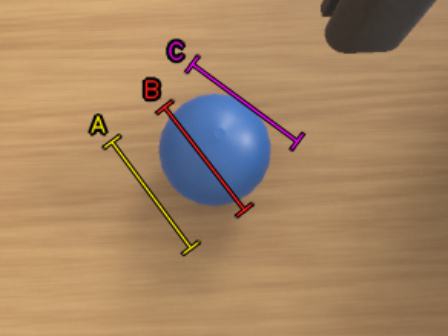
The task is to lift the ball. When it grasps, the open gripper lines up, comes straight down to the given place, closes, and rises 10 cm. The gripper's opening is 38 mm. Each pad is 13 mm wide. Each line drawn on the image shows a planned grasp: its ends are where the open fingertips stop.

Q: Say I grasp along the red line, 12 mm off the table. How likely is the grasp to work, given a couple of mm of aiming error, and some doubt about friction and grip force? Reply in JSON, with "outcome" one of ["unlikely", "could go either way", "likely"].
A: {"outcome": "likely"}
